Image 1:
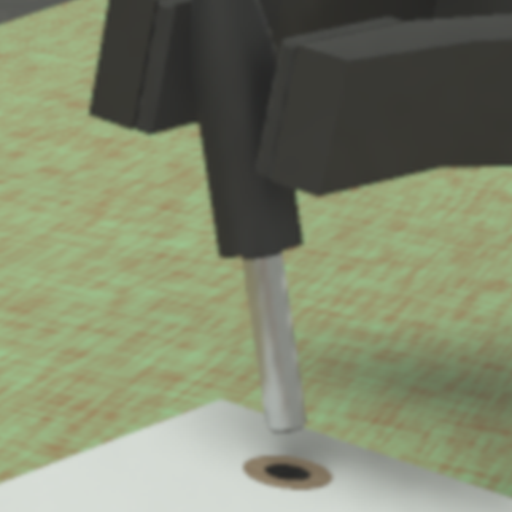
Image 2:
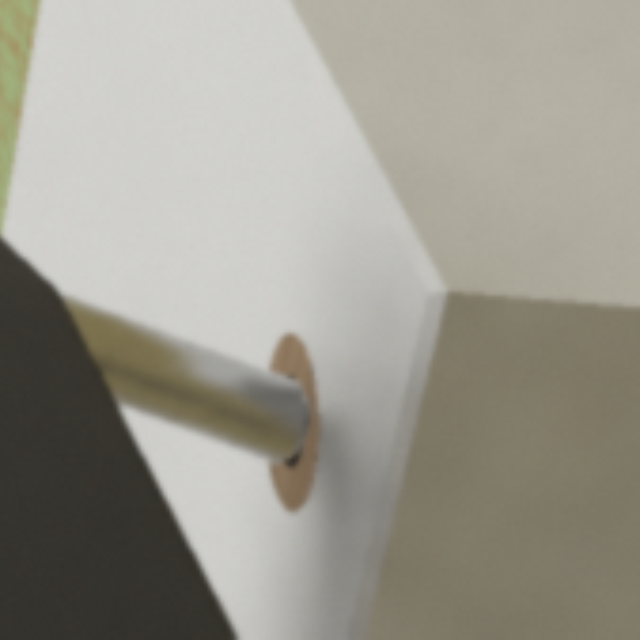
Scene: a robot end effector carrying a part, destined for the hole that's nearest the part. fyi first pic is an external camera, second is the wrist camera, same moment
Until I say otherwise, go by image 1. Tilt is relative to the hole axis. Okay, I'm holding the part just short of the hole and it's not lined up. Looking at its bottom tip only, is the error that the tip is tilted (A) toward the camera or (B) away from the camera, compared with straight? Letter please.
A
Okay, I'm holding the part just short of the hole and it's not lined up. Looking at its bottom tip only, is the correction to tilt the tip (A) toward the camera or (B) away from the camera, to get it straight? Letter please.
B
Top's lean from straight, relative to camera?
8° away from the camera.
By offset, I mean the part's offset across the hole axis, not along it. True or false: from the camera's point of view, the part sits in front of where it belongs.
False
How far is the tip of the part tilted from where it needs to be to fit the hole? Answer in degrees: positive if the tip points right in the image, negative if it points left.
+15°
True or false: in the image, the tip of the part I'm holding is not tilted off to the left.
True
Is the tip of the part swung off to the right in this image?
Yes.
